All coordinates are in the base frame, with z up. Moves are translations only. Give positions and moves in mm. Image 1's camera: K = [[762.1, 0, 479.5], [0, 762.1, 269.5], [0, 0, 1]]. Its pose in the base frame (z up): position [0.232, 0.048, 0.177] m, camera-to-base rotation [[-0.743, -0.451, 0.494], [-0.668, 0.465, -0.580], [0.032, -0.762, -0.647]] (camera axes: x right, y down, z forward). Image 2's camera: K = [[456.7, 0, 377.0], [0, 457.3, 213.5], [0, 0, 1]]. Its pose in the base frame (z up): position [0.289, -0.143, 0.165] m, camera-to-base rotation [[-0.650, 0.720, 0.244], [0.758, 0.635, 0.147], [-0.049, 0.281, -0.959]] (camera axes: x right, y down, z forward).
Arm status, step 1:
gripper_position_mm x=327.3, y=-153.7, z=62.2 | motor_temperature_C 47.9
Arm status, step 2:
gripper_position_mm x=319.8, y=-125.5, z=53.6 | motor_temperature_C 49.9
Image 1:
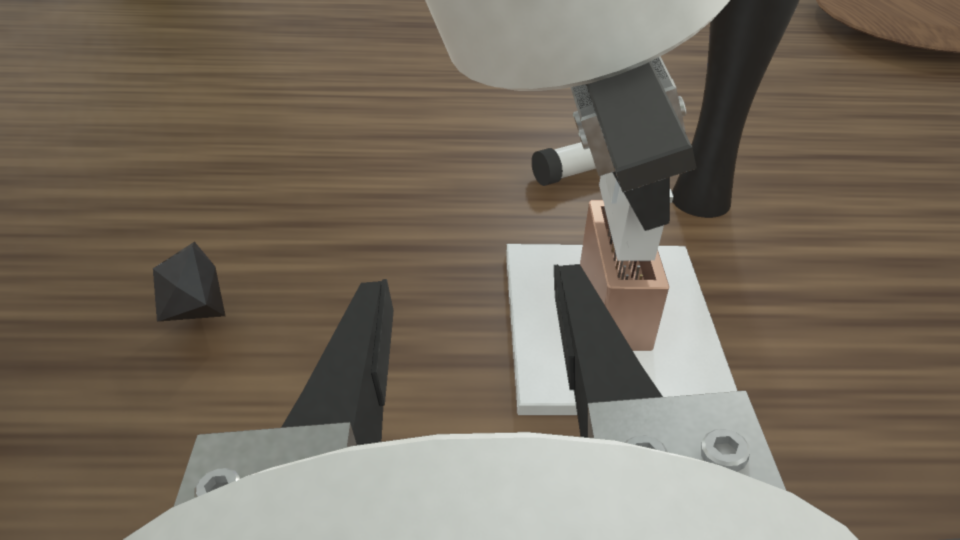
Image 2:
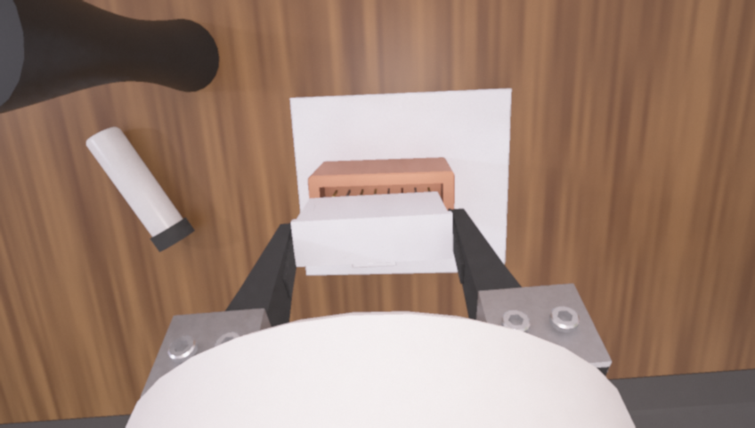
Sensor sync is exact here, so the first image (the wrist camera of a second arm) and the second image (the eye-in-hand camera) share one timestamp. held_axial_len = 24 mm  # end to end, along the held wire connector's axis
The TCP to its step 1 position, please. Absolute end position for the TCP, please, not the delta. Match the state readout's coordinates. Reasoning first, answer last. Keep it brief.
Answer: Now at x=319.8, y=-125.5, z=53.6
Move by x=7.5, y=-28.2, z=8.6
x: 319.8 + 7.5 = 327.3
y: -125.5 - 28.2 = -153.7
z: 53.6 + 8.6 = 62.2
Answer: x=327.3, y=-153.7, z=62.2

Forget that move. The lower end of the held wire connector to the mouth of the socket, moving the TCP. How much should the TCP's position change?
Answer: x=-2.1, y=0.6, z=-6.1

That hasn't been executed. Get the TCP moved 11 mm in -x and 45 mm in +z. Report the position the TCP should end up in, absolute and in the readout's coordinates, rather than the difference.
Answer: x=308.8, y=-125.5, z=98.6

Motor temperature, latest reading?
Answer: 49.9 C
